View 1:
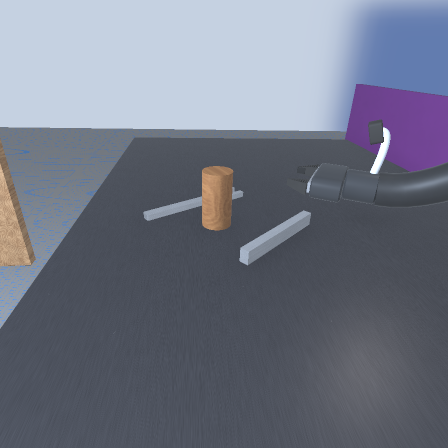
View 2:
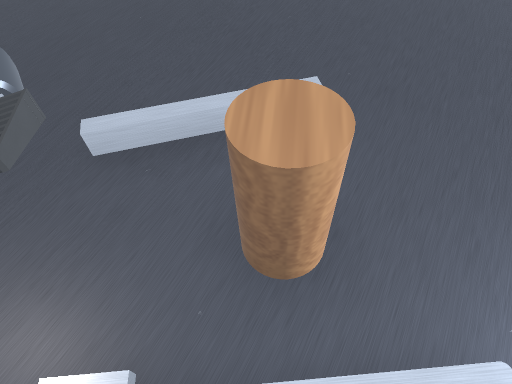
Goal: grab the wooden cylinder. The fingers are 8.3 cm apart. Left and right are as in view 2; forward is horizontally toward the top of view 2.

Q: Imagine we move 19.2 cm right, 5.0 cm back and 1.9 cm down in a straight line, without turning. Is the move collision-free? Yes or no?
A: No
